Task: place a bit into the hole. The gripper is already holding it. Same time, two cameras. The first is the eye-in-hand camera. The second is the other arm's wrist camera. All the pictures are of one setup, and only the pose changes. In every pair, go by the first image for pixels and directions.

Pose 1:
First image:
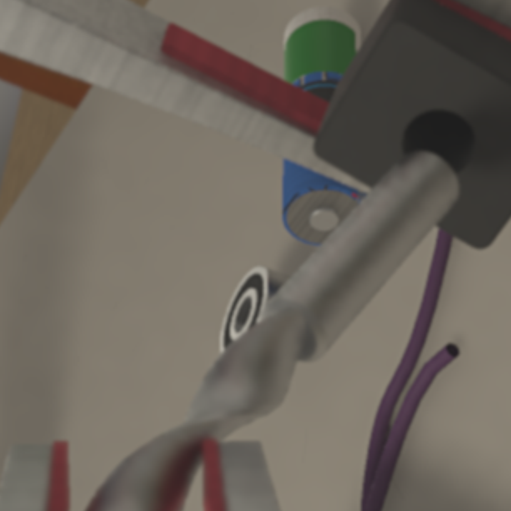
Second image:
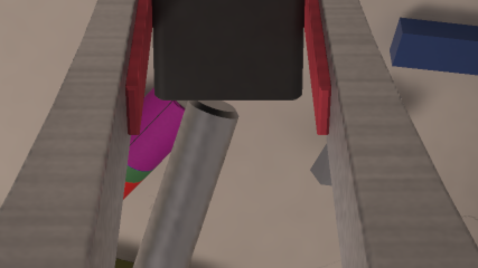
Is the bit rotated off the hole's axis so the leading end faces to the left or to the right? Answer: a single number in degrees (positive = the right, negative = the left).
18.4
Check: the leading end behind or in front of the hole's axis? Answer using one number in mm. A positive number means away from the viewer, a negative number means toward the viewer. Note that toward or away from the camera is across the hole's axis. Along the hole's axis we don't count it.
1.3

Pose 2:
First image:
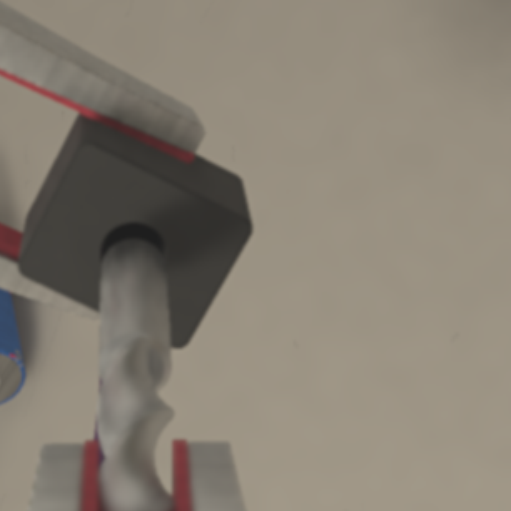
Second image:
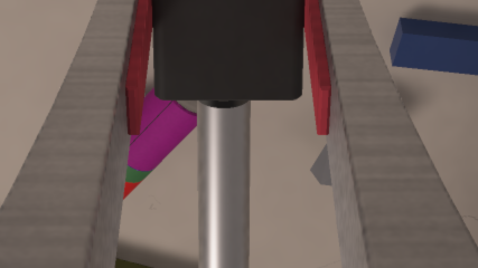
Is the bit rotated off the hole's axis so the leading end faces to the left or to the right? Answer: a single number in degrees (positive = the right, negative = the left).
0.0
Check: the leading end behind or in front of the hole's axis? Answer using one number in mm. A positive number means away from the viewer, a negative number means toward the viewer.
0.0

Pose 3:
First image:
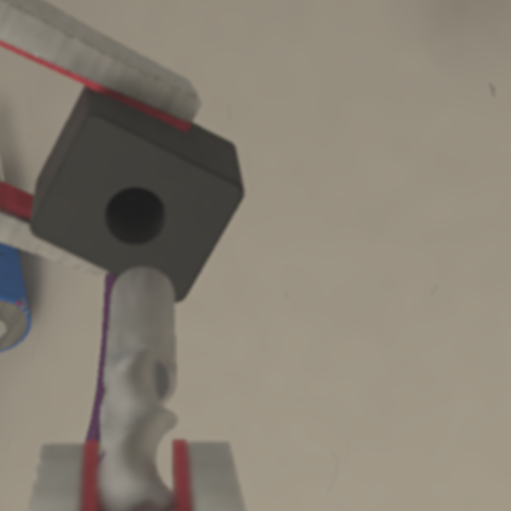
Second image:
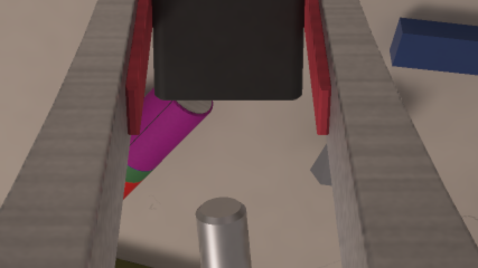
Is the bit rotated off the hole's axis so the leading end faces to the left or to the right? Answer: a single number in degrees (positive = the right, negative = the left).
1.0
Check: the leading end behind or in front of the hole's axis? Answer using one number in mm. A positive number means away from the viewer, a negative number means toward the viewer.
1.1
